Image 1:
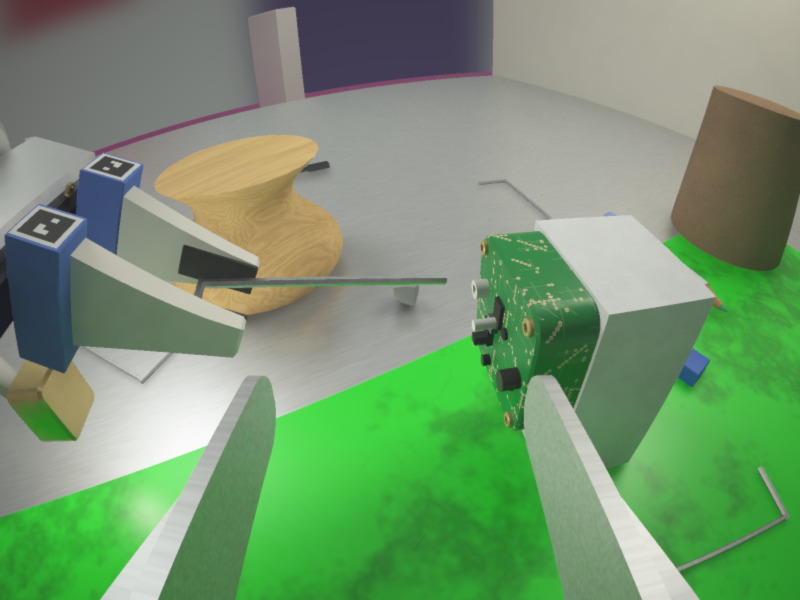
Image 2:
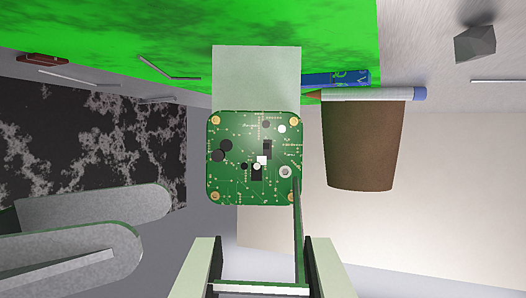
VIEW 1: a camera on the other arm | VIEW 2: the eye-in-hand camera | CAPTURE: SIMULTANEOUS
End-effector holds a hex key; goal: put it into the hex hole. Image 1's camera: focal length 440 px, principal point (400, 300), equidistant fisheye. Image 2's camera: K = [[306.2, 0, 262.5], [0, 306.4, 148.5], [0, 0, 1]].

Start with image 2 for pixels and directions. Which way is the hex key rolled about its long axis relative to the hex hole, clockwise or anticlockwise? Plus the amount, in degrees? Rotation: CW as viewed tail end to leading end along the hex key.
Unclear from this view: probably between 15.0° clockwise and 25.0° anticlockwise. A closer look or another angle would help.
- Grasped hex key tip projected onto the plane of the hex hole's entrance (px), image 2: (293, 176)
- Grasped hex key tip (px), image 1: (446, 279)

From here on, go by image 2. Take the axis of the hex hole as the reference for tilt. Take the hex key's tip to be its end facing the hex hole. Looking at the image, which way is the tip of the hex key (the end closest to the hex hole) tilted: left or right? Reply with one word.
right

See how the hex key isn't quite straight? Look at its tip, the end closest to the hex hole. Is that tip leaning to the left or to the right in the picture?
Right
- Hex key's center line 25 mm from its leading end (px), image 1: (376, 280)
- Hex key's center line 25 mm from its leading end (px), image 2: (296, 197)
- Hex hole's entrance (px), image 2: (285, 171)
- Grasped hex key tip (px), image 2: (295, 178)
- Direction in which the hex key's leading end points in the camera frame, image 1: [0.97, -0.02, 0.25]

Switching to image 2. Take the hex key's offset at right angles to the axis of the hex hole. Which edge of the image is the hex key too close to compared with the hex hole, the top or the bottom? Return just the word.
bottom

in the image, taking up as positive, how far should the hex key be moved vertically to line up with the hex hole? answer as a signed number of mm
+2.3 mm
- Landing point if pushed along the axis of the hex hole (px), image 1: (471, 277)
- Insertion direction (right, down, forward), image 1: [0.99, -0.11, 0.08]

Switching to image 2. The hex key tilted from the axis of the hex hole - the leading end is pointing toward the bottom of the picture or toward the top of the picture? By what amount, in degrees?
10.0° up

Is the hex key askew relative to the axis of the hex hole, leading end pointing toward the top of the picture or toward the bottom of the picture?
Up
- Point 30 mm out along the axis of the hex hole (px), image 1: (389, 299)
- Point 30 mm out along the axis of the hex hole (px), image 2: (290, 180)
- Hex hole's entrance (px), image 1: (474, 289)

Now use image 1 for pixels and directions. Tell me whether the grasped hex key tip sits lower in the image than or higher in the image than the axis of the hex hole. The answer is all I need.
Higher
